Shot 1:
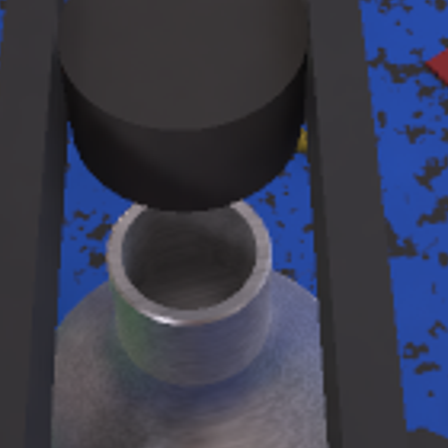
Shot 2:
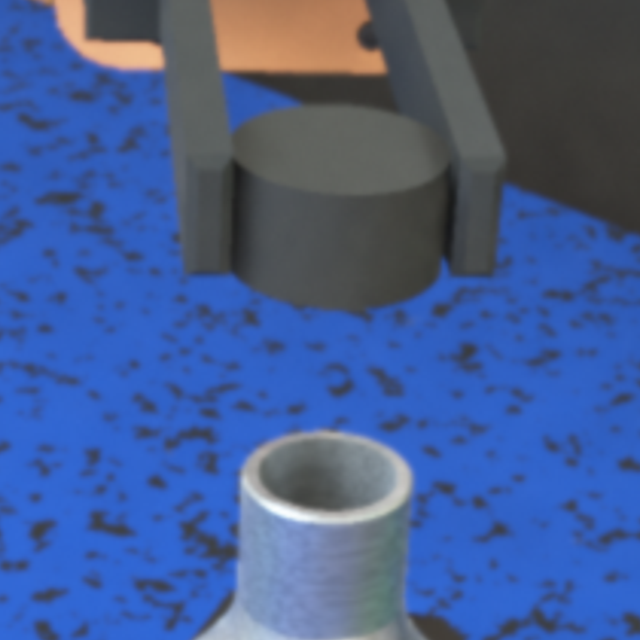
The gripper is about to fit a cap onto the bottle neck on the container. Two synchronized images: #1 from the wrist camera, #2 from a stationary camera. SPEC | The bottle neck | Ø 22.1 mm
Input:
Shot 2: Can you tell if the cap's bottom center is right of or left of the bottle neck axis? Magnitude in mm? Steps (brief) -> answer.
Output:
Bottom at [333, 261], bottle neck at [328, 473]
Gap along the axis ≈ 30.1 mm
Pushed straight on, it lands at [321, 471]
Its miss has a component of 6.4 px left
Scale that way ≈ 7.8 px/mm
Offset = 6.4 / 7.8 = 0.8 mm
=> Left, 0.8 mm
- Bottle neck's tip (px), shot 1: [188, 250]
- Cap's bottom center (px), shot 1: [187, 116]
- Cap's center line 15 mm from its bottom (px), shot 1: [182, 29]
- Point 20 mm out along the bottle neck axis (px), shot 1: [183, 164]
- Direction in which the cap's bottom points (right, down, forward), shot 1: [0.01, 0.68, 0.74]
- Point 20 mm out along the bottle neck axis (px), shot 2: [336, 336]
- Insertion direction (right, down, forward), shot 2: [-0.08, 0.87, 0.48]
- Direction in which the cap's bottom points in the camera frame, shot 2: [-0.08, 0.87, 0.48]
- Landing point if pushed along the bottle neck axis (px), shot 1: [194, 253]
